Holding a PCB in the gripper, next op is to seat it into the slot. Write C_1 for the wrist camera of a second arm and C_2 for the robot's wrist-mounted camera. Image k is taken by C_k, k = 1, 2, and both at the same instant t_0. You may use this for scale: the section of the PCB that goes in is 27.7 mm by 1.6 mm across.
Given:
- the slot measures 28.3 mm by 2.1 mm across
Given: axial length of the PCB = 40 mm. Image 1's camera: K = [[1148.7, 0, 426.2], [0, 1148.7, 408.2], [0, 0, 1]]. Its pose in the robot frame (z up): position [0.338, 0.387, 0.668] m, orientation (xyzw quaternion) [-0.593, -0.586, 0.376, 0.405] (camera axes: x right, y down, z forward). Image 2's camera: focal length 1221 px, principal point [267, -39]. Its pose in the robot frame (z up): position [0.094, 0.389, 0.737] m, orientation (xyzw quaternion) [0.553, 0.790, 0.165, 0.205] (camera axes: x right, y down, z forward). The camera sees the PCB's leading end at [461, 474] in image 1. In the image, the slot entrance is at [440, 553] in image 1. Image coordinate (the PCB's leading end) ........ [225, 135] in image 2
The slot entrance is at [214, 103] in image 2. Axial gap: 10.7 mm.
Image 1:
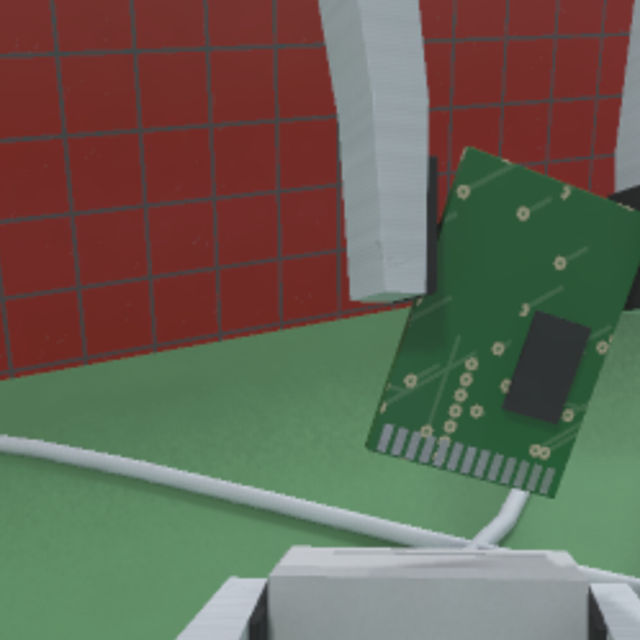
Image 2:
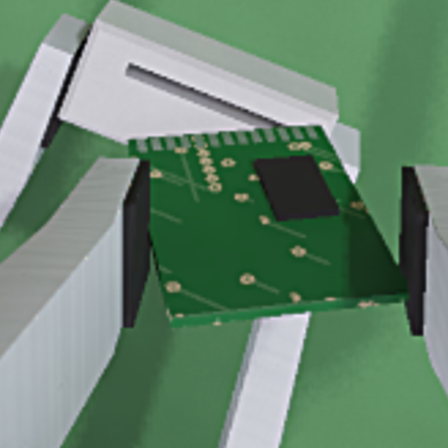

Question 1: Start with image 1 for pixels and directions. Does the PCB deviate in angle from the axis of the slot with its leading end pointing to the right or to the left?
left
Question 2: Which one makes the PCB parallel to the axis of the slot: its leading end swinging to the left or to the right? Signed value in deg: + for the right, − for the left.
17.9
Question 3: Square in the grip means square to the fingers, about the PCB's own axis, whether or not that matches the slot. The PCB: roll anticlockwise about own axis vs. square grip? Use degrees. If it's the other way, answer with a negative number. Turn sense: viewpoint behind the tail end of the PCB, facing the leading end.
-1.3
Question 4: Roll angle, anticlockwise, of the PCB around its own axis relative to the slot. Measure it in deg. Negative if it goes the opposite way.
20.8
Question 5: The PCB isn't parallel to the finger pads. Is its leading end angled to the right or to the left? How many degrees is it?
14.0° left
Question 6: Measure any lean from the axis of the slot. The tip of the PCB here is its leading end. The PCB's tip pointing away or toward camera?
away
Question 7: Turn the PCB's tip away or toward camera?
toward
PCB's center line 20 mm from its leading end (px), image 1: [512, 330]
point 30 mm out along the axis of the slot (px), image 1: [443, 326]
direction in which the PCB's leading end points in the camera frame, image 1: [-0.32, 0.94, 0.13]
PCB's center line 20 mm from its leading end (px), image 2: [255, 213]
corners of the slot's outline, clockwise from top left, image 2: [128, 62], [304, 132], [299, 144], [123, 75]
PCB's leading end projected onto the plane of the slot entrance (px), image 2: [229, 113]
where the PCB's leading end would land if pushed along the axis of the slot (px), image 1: [460, 554]
